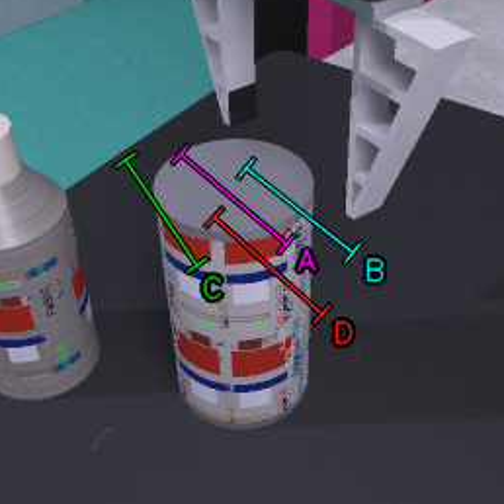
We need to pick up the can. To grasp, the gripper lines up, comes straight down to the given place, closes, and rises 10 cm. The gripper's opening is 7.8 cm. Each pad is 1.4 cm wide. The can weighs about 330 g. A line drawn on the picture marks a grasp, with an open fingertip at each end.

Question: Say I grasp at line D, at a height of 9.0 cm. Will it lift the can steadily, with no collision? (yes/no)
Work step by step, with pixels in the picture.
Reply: Open fingertips: (214, 217) and (322, 314)
Way in: a finger hits the can at (196, 164).
Answer: no
